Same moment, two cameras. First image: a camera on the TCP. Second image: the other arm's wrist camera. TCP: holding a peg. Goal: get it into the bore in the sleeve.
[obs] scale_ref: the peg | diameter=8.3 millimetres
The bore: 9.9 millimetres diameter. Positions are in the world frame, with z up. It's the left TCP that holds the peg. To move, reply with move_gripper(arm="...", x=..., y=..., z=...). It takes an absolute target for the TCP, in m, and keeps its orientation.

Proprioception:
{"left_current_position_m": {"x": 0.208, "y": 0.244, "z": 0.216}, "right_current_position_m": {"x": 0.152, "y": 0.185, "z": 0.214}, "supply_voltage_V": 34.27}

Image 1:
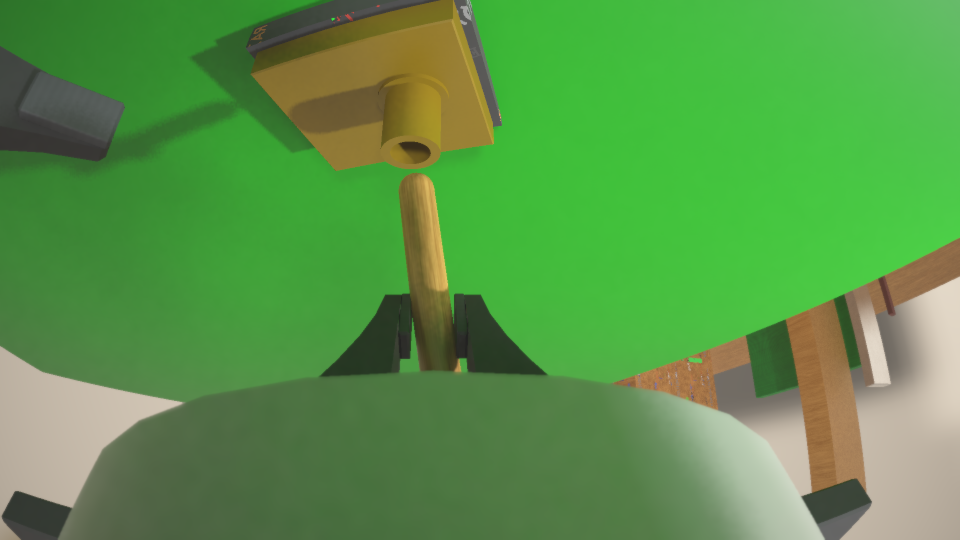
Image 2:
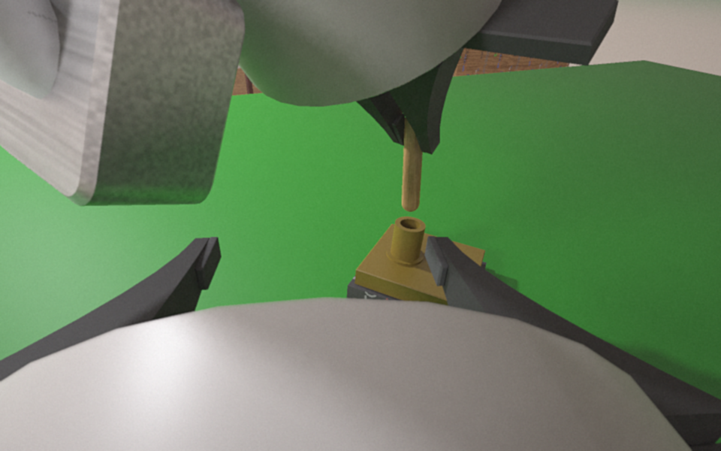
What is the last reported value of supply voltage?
34.27 V
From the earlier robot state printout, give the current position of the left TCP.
{"x": 0.208, "y": 0.244, "z": 0.216}
